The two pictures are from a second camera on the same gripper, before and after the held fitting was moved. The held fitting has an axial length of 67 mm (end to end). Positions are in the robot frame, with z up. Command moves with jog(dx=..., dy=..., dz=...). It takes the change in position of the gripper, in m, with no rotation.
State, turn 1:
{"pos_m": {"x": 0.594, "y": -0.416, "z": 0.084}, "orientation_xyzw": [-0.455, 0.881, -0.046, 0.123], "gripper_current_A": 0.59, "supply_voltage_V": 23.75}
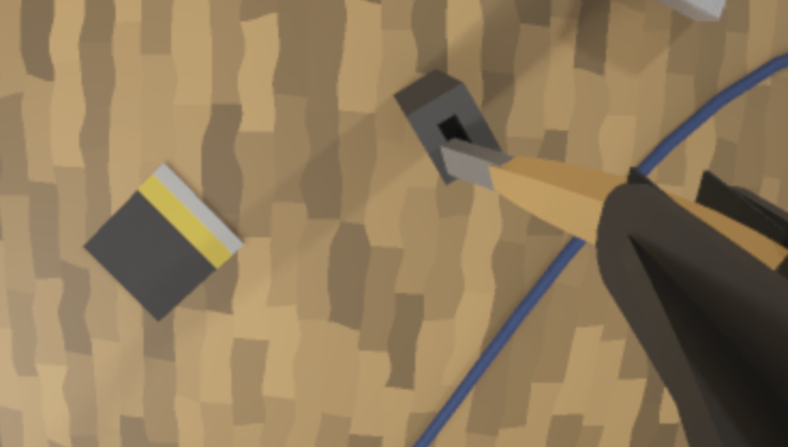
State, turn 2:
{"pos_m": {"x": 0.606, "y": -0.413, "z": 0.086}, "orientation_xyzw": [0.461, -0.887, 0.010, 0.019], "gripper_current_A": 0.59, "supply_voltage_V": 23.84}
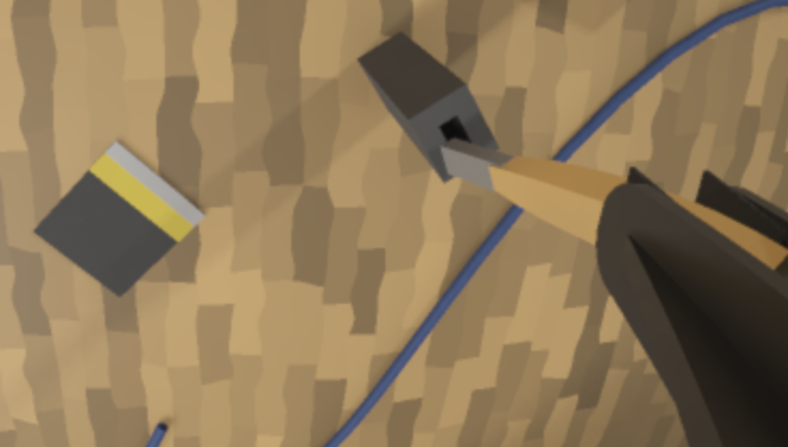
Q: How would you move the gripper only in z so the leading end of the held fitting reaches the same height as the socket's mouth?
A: jog(dx=0.000, dy=0.000, dz=-0.001)
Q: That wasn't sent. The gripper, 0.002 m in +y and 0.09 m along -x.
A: jog(dx=-0.090, dy=0.002, dz=0.000)
